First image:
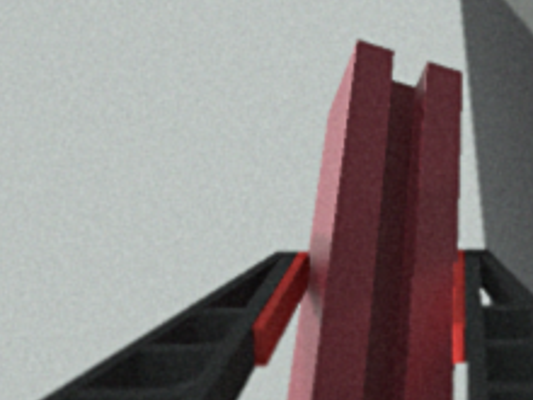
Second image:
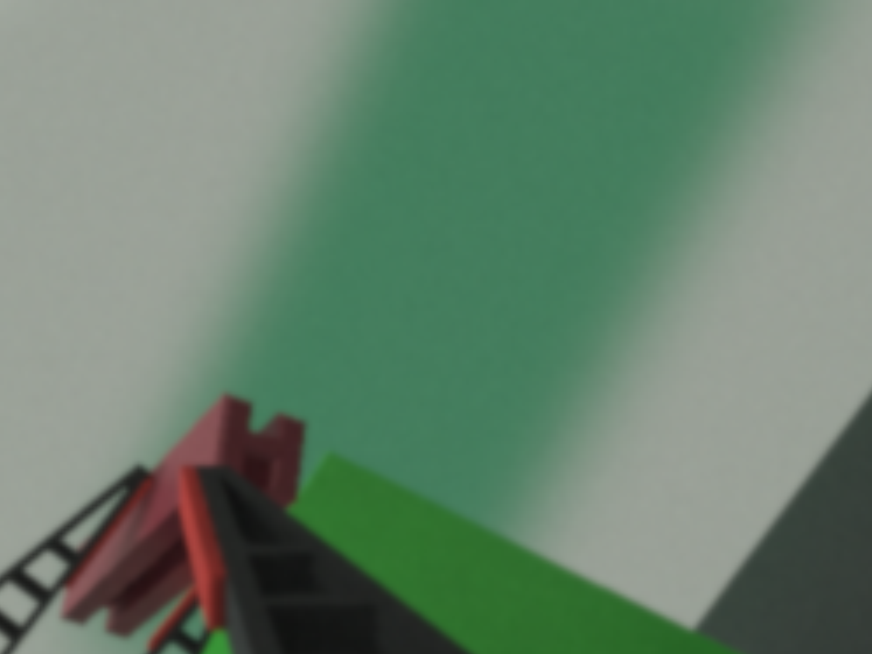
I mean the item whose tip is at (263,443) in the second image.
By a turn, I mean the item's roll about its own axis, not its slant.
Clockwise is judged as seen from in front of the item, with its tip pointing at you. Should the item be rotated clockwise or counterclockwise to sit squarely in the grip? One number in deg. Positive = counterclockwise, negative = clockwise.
-22

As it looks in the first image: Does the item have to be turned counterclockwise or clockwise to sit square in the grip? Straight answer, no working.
counterclockwise
